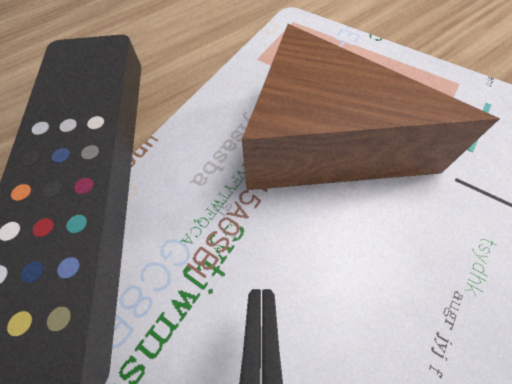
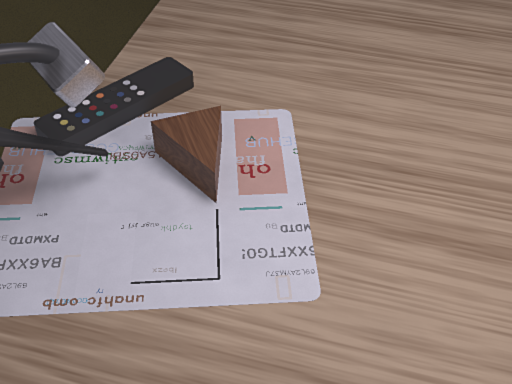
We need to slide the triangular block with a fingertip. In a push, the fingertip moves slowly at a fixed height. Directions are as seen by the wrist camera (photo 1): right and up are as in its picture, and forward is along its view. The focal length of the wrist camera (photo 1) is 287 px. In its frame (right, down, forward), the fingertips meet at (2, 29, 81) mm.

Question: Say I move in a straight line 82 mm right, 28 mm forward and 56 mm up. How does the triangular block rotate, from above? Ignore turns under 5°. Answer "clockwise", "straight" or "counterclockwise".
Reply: counterclockwise

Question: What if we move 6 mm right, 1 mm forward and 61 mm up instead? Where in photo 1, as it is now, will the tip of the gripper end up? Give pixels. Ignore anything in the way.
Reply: (280, 81)
